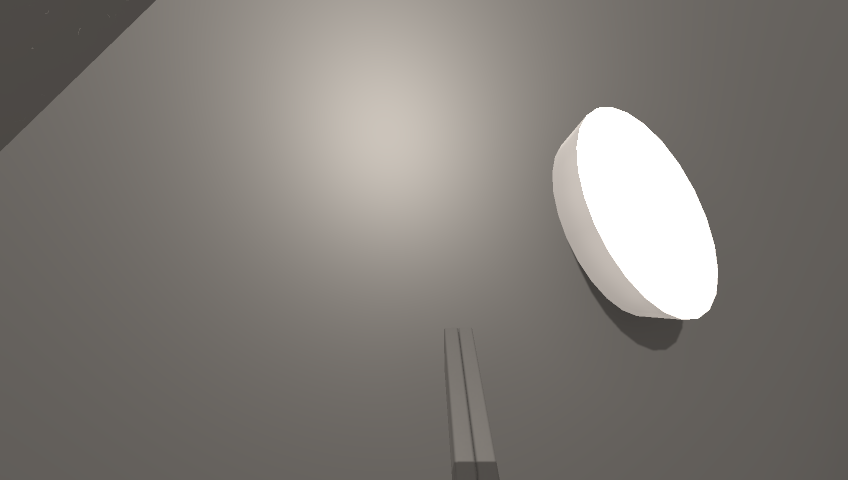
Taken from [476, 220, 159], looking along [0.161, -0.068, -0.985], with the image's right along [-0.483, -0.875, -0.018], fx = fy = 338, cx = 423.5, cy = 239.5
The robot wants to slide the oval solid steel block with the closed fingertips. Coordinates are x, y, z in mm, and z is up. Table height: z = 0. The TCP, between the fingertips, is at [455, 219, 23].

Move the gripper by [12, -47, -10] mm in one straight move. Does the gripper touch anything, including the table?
No.

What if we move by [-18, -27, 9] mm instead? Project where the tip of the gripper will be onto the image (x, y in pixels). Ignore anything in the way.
[550, 360]

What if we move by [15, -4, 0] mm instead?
[448, 308]
